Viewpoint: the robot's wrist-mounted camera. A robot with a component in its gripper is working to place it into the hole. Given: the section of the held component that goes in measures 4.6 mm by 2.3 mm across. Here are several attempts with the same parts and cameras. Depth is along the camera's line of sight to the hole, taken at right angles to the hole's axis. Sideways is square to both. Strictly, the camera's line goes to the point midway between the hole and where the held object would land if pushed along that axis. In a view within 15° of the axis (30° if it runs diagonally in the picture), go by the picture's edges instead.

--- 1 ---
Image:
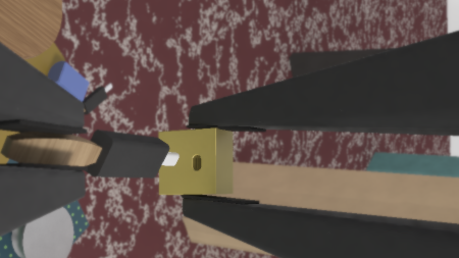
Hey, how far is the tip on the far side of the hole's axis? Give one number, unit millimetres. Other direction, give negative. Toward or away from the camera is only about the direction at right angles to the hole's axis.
3.7
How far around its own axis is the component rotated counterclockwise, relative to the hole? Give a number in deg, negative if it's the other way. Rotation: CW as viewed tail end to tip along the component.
-31.7
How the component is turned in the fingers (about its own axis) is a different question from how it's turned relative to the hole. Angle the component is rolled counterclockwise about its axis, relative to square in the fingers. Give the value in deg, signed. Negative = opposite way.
-31.7
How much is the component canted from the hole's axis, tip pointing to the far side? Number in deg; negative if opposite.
-3.7
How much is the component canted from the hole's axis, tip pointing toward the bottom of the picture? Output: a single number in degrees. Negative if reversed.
-0.6
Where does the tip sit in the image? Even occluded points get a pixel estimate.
(174, 159)
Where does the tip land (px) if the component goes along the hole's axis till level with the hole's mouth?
(186, 160)
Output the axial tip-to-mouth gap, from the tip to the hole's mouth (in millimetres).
9.3 mm

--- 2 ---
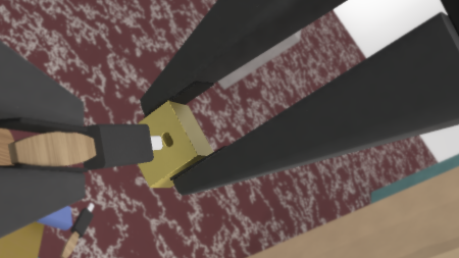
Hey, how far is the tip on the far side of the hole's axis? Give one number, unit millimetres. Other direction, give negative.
-1.5
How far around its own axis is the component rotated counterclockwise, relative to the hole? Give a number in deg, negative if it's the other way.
-23.2
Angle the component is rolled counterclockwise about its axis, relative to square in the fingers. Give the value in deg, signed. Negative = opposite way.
6.9
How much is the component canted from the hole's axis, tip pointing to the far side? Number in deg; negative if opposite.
3.4
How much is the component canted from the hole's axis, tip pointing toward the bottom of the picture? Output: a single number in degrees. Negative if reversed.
-5.0
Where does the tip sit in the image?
(159, 142)
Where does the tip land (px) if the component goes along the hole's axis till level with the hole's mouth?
(170, 144)
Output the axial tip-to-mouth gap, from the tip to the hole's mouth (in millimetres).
8.5 mm

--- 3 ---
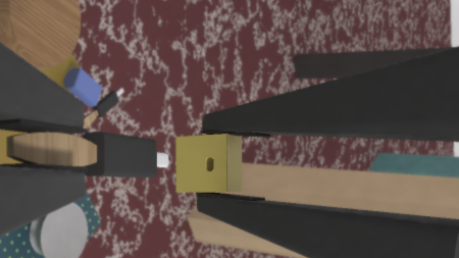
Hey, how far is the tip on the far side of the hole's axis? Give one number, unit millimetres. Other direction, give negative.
0.0
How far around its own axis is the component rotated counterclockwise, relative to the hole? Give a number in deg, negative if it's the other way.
0.0
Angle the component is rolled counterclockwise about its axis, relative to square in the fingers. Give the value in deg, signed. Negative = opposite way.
0.0
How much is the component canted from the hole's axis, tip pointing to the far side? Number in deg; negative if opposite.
0.0
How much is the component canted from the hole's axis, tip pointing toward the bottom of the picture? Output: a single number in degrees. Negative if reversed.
0.0
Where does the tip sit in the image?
(165, 160)
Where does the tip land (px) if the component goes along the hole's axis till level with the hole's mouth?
(209, 164)
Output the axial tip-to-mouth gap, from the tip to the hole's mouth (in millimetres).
36.9 mm

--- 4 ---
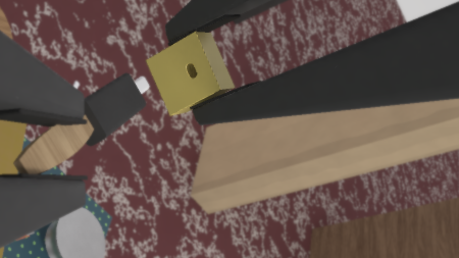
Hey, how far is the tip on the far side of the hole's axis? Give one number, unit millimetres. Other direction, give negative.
6.9
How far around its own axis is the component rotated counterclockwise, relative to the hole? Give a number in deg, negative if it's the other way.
0.7
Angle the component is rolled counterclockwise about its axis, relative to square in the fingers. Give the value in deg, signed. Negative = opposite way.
22.6
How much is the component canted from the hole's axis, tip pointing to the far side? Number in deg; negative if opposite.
3.3
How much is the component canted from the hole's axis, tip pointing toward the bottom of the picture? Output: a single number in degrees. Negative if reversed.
-12.6
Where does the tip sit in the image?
(144, 82)
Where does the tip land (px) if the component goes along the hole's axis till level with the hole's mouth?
(173, 80)
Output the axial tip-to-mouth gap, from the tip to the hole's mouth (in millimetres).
23.8 mm

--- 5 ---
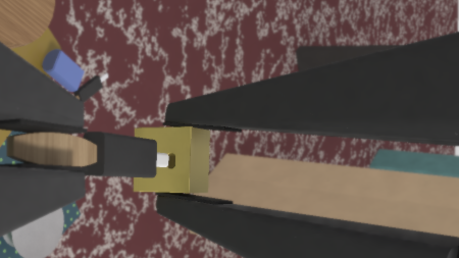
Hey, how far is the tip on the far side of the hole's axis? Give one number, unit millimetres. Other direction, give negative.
-0.2
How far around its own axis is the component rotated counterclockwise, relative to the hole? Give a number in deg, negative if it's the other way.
0.0
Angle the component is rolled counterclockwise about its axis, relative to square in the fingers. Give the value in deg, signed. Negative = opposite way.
-2.3
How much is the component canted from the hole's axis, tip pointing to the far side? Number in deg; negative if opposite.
0.0
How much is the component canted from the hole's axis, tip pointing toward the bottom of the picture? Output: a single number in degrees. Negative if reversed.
0.0
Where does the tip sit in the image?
(165, 160)
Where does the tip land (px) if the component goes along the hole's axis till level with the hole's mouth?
(171, 160)
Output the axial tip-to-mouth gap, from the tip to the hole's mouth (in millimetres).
4.4 mm

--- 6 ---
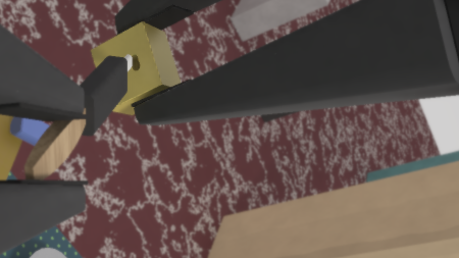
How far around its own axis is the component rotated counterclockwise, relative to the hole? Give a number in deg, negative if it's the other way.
-32.9
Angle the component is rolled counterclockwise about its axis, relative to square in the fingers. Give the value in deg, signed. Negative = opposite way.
-11.7
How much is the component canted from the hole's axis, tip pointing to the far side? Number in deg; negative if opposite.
21.6
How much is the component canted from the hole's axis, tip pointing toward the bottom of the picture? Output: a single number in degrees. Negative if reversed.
-23.7
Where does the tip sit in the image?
(128, 61)
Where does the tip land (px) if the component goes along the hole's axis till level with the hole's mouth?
(134, 63)
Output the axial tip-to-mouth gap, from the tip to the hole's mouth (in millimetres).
3.5 mm

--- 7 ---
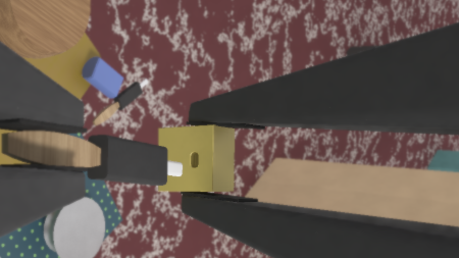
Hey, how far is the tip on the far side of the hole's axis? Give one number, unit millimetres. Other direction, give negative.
0.3
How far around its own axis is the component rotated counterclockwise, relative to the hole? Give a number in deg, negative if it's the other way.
1.0
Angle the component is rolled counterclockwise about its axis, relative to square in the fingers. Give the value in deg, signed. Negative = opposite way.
0.0
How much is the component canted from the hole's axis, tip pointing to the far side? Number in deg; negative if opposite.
-0.7
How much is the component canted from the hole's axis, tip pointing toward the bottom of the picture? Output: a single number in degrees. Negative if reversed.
2.9
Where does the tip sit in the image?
(179, 169)
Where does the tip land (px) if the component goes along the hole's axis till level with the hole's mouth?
(192, 170)
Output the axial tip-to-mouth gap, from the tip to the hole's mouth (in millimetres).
8.7 mm

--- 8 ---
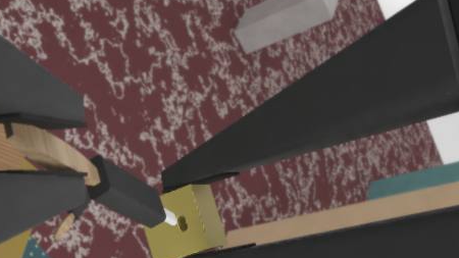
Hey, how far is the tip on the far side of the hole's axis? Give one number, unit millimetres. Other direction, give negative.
0.4
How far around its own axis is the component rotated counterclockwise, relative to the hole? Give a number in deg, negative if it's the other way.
10.3
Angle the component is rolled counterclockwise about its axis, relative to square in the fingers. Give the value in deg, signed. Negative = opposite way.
29.3
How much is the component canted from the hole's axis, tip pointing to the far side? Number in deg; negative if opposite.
-2.1
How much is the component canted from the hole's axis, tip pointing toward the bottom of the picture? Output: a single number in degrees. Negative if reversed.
18.1
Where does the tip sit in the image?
(172, 219)
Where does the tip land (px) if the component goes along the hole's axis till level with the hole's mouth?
(180, 218)
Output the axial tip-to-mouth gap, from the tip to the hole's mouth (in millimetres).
5.5 mm
